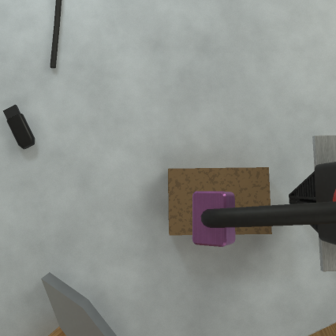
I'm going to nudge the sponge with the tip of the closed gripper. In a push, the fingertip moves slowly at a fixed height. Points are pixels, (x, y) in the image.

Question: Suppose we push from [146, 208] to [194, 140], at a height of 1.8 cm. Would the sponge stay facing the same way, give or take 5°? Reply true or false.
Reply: false
